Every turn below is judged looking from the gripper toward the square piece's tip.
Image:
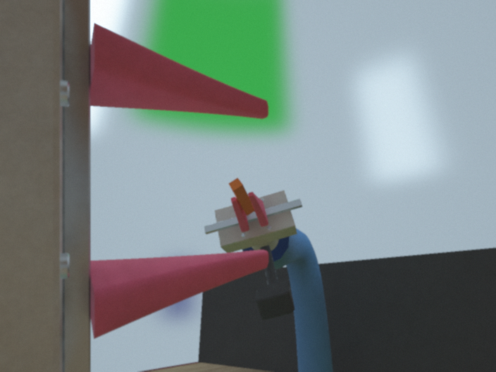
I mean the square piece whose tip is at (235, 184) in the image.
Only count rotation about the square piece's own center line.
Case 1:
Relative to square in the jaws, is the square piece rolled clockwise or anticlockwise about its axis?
Clockwise
